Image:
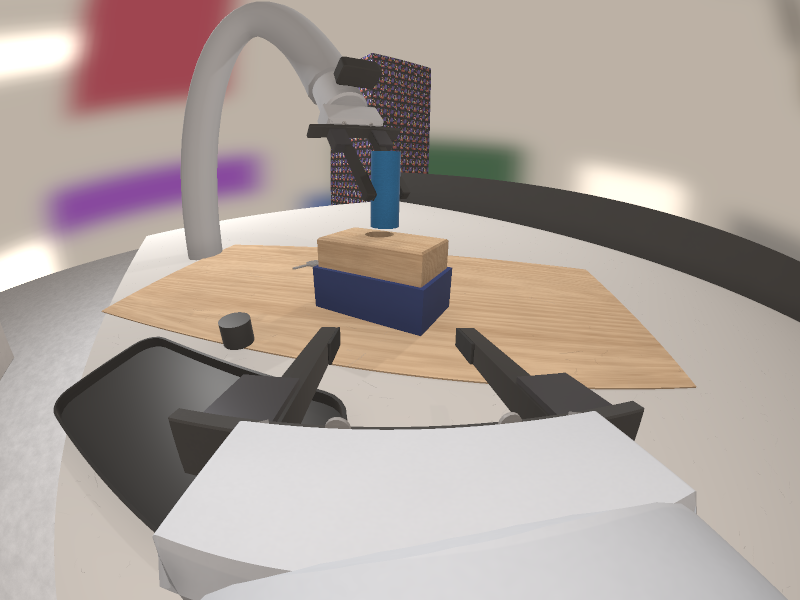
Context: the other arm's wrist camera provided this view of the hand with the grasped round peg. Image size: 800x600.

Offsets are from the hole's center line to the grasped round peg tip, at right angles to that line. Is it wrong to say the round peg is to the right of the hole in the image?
No
